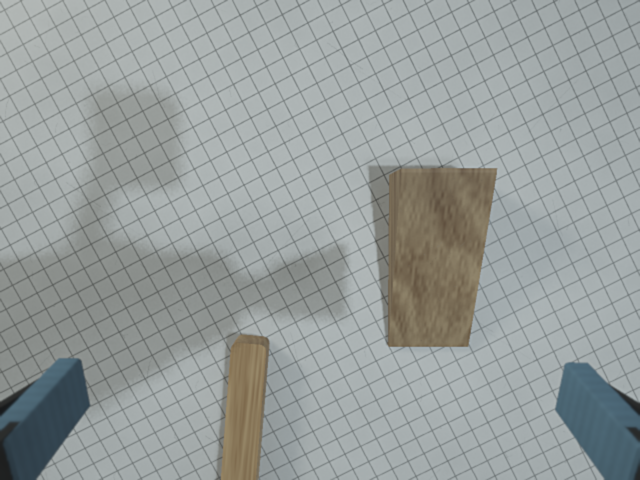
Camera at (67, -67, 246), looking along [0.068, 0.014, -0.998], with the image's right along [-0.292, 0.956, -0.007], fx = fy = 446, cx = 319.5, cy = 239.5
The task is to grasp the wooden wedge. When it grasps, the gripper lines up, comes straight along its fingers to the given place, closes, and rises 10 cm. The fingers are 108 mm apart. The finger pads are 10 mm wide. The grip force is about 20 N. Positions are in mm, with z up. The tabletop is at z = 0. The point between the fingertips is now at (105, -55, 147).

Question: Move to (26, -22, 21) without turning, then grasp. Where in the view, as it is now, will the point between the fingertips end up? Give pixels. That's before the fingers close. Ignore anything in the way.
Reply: (432, 156)

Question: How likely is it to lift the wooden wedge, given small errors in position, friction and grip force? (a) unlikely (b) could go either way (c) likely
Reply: b

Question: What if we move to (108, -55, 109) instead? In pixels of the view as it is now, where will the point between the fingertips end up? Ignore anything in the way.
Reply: (320, 344)

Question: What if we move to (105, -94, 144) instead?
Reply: (162, 332)
